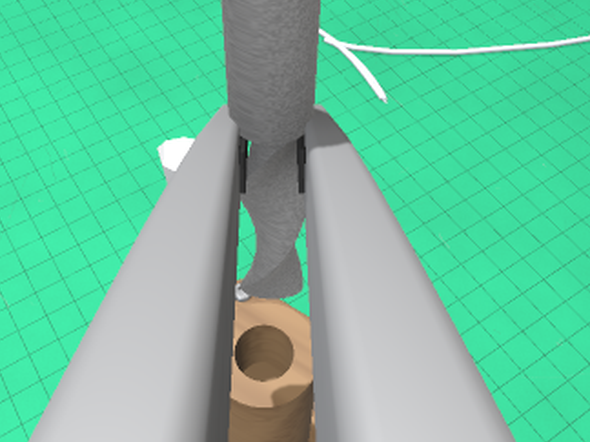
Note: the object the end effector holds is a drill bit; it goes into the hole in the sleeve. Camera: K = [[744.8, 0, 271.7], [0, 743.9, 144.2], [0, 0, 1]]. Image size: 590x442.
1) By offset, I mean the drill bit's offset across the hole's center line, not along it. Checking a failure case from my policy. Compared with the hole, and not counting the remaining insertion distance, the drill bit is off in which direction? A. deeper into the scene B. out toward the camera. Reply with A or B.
B
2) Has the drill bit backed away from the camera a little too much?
No
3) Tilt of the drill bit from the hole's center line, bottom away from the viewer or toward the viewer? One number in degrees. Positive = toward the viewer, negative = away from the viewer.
+2
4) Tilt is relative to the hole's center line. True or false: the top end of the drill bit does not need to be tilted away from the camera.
True
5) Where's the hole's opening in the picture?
[264, 352]
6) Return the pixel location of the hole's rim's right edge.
[293, 352]
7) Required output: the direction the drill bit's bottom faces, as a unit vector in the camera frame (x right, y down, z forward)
[0.00, 0.66, 0.75]
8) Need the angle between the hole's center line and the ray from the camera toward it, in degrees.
24°
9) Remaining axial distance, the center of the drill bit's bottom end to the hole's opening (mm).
38 mm
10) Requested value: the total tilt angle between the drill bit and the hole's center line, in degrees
2°
